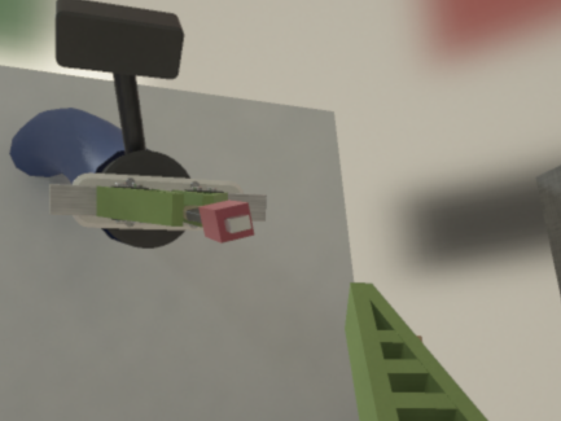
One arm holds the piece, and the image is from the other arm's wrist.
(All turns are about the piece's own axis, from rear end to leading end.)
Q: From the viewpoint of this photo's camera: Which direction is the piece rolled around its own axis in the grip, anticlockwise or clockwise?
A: anticlockwise
